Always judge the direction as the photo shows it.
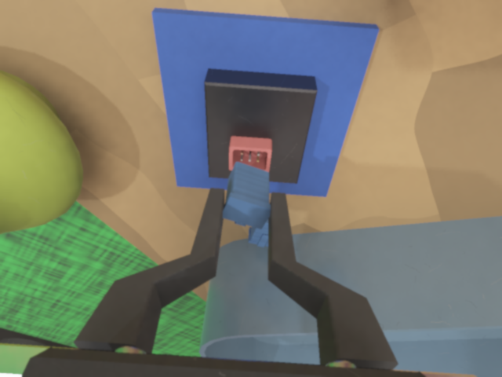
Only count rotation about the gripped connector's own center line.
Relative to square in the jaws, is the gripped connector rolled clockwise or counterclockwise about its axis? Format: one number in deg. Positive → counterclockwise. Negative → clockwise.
-18
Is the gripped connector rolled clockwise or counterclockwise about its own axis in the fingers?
clockwise
